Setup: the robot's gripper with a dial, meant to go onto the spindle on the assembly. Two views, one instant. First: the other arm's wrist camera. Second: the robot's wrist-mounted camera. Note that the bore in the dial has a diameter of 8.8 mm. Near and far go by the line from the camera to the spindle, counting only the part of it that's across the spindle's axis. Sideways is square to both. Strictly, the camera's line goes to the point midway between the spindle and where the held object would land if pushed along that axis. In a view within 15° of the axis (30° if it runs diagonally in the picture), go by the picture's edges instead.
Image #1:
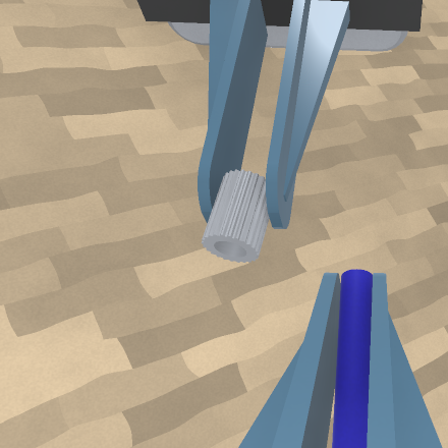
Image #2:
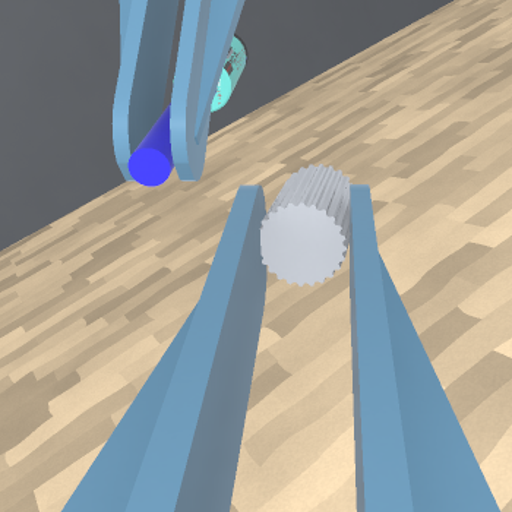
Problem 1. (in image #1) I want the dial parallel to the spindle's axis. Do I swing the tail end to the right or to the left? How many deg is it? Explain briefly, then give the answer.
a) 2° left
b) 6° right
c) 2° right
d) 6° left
Leading end at (230, 249)
20 mm back along its center line: (248, 190)
If it were straight, that would be at (241, 192)
The difference has a component of 7.8 px to the right
At about 3.59 px/mm, that's 7.8 / 3.59 = 2.2 mm
Its tail end leans asin(2.2 / 20) = 6° that way, so its leading end points to the left
Answer: d
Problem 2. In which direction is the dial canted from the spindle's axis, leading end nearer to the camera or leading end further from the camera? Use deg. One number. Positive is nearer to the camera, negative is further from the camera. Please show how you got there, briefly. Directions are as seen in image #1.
Leading end at (230, 249)
20 mm back along its center line: (248, 190)
If it were straight, that would be at (241, 192)
The difference has a component of 4.3 px nearer to the camera
At about 2.18 px/mm, that's 4.3 / 2.18 = 2.0 mm
Its tail end leans asin(2.0 / 20) = 6° that way, so its leading end points further from the camera
Answer: -6
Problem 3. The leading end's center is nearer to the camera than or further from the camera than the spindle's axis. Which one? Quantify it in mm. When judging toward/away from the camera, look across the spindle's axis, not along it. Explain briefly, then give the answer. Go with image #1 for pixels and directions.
Image #1: leading end at (230, 249), spindle at (357, 277)
Image #2: leading end at (320, 201), spindle at (149, 167)
Let g be the gap along the axis, d the offset away from image #1's camera, and s the offset to the right in image #1
s ≈ -33.7 mm
In image #1 it looks 6.5 mm out along the axis: 0.86 g - 0.5 d - 0.08 s = 6.5
In image #2 it looks -11.3 mm out along the axis: 0.44 g + 0.62 d + 0.65 s = -11.3
Solving: g = 10.2 mm, d = 9.9 mm
Answer: 9.9 mm further
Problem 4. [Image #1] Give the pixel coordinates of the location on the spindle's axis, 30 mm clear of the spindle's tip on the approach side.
(360, 188)
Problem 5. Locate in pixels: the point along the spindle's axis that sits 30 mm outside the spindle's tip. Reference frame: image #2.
(105, 235)
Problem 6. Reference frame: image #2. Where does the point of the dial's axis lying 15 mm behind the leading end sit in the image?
(307, 230)
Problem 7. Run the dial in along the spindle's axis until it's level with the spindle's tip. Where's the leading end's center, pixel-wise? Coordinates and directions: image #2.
(321, 180)
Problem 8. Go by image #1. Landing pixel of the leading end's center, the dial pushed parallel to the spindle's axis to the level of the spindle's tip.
(224, 282)
